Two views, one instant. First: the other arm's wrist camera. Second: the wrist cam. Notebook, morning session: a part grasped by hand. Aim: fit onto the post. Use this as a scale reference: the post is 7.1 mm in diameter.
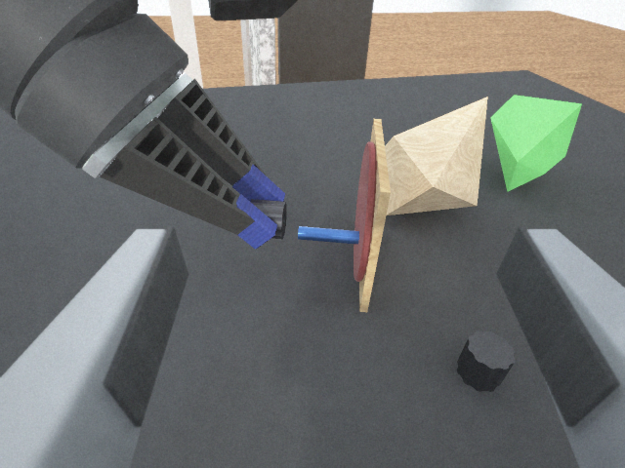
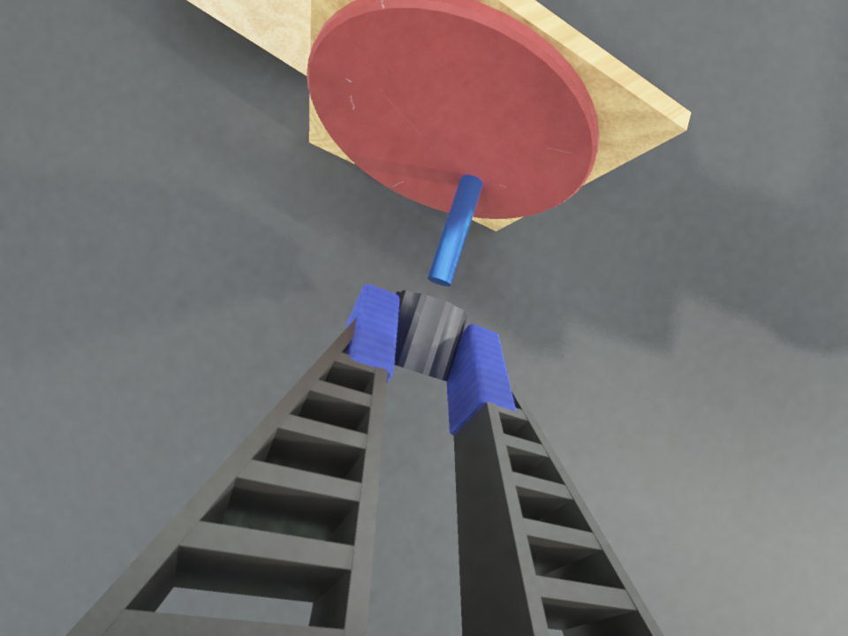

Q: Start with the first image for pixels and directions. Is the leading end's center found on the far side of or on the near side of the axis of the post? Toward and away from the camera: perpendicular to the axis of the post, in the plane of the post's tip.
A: Near side
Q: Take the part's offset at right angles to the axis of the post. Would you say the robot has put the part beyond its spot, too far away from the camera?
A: No
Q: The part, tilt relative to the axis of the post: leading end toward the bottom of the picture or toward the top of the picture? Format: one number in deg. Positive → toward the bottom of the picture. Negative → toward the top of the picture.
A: 0
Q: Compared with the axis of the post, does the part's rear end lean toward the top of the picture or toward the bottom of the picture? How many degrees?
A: 0°
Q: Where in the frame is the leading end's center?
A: (284, 220)
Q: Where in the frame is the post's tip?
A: (298, 232)
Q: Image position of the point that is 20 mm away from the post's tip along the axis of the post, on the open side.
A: (261, 229)
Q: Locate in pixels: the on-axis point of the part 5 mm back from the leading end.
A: (274, 219)
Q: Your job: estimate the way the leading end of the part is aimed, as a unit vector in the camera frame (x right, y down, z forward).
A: [1.00, 0.08, -0.05]
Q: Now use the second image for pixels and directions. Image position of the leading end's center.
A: (432, 304)
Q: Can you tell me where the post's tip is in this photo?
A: (439, 281)
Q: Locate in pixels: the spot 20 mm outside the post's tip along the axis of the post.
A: (417, 347)
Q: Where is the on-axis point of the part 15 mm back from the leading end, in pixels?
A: (414, 357)
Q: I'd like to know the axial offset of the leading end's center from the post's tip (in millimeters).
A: 8.0 mm
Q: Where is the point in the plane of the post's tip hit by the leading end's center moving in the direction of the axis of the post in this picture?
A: (441, 276)
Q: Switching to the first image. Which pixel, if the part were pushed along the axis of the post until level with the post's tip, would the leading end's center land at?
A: (299, 221)
